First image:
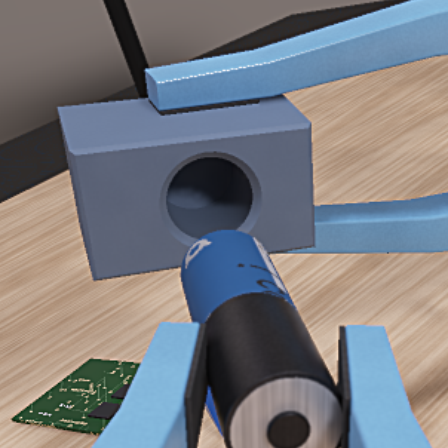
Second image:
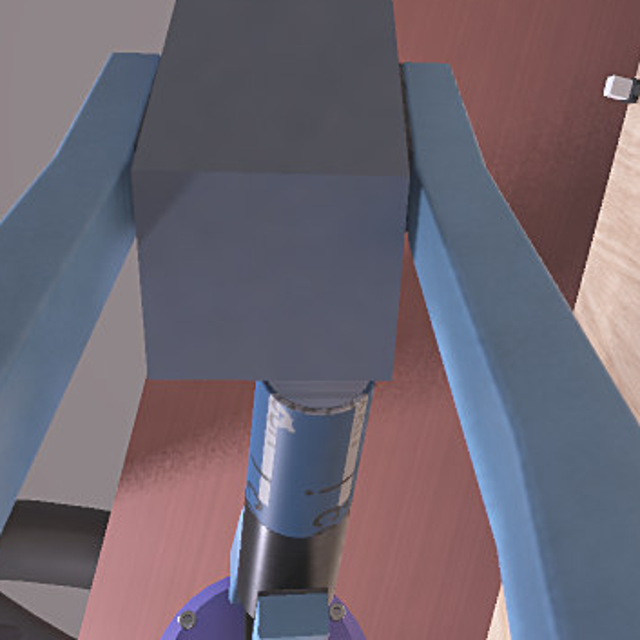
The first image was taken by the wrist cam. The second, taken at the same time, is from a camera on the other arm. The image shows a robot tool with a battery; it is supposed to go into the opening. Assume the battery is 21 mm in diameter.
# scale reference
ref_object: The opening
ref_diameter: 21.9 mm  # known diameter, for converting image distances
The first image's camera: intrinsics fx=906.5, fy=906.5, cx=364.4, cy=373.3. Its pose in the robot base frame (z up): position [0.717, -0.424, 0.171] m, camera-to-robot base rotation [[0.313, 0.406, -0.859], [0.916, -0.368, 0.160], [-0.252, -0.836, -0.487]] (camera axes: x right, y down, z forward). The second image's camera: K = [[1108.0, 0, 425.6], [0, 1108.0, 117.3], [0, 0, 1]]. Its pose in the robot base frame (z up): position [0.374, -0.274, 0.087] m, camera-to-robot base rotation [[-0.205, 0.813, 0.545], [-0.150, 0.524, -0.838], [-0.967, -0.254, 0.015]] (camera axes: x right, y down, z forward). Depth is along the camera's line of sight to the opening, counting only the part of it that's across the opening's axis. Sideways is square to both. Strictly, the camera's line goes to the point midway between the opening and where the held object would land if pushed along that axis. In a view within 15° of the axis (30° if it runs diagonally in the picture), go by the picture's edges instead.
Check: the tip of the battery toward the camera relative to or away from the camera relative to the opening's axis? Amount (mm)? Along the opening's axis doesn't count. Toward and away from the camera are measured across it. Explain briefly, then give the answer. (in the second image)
The second image: tip at [318, 364], opening at [278, 260]
The first image: tip at [226, 272], opening at [211, 202]
Let g be the gap along the axis, d the offset away from the second image's camera, and s the offset to the right in the second image
s ≈ 6.9 mm
In the second image it looks 18.2 mm out along the axis: 0.76 g - 0.65 d + 0.02 s = 18.2
In the first image it looks -5.2 mm across the axis (right is positive): -0.92 d - 0.4 s = -5.2
Solving: g = 26.0 mm, d = 2.7 mm
Final answer: Away, 2.7 mm
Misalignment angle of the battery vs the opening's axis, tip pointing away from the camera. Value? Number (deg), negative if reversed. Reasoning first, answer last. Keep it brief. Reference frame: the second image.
Tip at [318, 364]
50 mm back along its center line: [294, 528]
If it were straight, that would be at [311, 544]
The difference has a component of 15.7 px away from the camera
At about 4.28 px/mm, that's 15.7 / 4.28 = 3.7 mm
Its back end leans asin(3.7 / 50) = 4° that way, so its tip points toward the camera
Final answer: -4
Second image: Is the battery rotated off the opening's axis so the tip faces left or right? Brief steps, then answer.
Tip at [318, 364]
50 mm back along its center line: [294, 528]
If it were straight, that would be at [311, 544]
The difference has a component of 17.6 px left
At about 5.01 px/mm, that's 17.6 / 5.01 = 3.5 mm
Its back end leans asin(3.5 / 50) = 4° that way, so its tip points right
Final answer: Right
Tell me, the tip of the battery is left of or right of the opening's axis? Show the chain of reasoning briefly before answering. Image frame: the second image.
Tip at [318, 364], opening at [278, 260]
Gap along the axis ≈ 25.9 mm
Pushed straight in, it lands at [322, 250]
Its miss has a component of 43.1 px right
Scale that way ≈ 6.23 px/mm
Offset = 43.1 / 6.23 = 6.9 mm
Final answer: Right
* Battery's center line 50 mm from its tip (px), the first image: [265, 373]
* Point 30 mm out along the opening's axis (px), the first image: [239, 250]
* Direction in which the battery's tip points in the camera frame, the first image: [-0.27, -0.46, 0.84]
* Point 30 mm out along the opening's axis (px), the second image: [277, 392]
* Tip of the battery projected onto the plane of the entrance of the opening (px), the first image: [203, 229]
